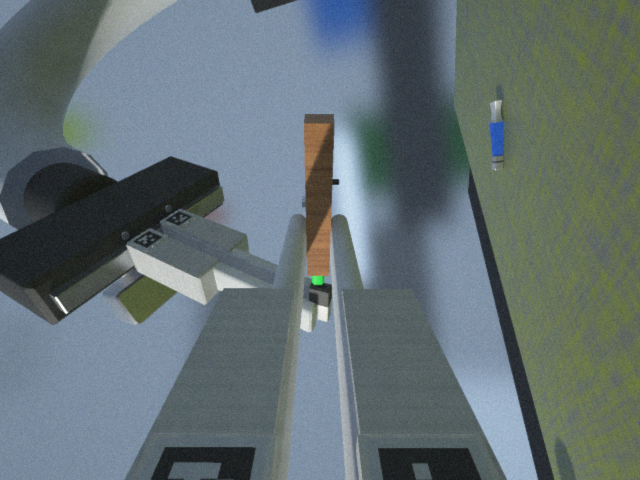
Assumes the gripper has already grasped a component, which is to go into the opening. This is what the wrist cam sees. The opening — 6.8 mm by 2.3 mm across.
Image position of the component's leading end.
[318, 283]
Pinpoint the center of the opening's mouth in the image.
[320, 285]
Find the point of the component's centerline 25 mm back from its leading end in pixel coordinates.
[318, 243]
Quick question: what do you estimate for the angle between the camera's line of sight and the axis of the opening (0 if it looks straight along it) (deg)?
43
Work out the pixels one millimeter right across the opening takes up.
2.0
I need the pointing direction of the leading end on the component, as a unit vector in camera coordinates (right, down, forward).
[-0.01, 0.78, 0.63]
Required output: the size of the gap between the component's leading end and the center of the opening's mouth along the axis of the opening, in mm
6.2
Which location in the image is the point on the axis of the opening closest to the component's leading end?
[320, 277]
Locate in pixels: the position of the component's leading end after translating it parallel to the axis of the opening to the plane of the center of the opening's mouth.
[318, 291]
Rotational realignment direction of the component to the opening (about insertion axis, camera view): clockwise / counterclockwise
clockwise
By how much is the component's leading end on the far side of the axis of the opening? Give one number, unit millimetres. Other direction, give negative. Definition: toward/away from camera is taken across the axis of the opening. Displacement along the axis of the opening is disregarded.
-4.0
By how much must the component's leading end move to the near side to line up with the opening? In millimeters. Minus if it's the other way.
-4.0
